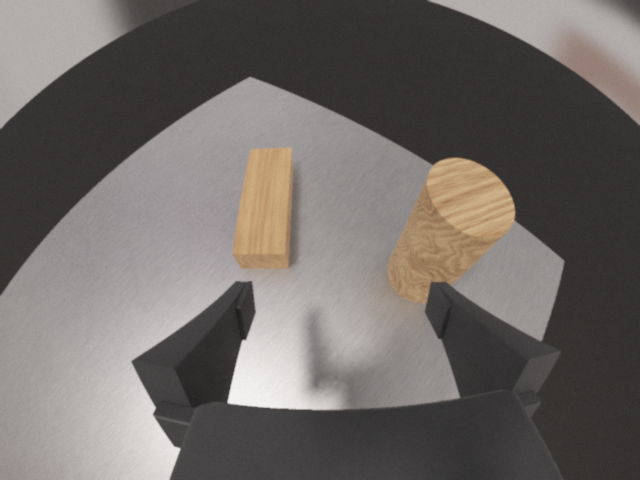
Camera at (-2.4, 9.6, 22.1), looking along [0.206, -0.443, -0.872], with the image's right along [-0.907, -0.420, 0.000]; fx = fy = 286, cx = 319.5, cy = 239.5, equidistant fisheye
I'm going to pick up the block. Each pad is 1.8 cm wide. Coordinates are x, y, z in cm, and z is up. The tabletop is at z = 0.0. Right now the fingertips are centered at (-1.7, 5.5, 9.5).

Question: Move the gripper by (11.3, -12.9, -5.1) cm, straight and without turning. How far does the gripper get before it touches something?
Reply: All the way

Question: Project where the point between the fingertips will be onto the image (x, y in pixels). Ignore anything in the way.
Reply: (279, 142)

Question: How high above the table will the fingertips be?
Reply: 4.4 cm

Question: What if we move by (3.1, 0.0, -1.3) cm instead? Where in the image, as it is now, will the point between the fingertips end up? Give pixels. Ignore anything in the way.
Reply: (285, 281)

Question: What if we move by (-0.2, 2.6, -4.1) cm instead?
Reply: (322, 359)
